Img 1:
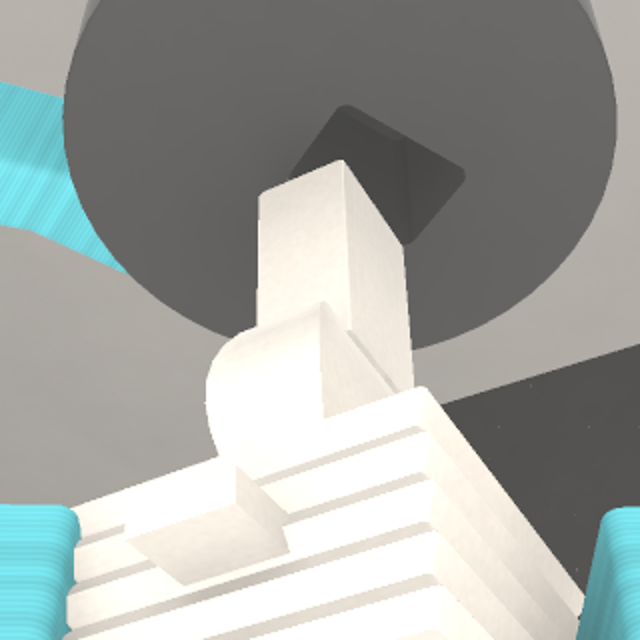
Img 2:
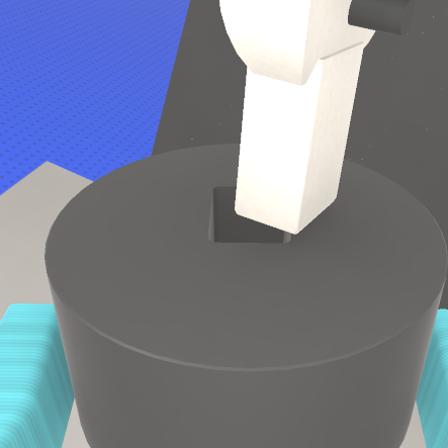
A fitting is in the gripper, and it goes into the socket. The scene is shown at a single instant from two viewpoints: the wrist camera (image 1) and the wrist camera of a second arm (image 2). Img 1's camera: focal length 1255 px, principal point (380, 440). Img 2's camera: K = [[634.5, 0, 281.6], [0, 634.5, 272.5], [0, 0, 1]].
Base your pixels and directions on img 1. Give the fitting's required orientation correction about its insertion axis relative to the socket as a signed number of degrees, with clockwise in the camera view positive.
-30°

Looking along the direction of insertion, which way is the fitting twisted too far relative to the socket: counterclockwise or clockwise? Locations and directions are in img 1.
clockwise

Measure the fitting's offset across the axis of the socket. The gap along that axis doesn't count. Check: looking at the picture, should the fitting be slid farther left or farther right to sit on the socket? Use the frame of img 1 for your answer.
Farther right

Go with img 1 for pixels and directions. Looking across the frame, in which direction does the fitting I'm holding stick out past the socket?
To the left.

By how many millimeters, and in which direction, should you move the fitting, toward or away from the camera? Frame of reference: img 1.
3.2 mm toward the camera

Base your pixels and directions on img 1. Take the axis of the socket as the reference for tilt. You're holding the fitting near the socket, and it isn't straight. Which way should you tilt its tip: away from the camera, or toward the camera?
away
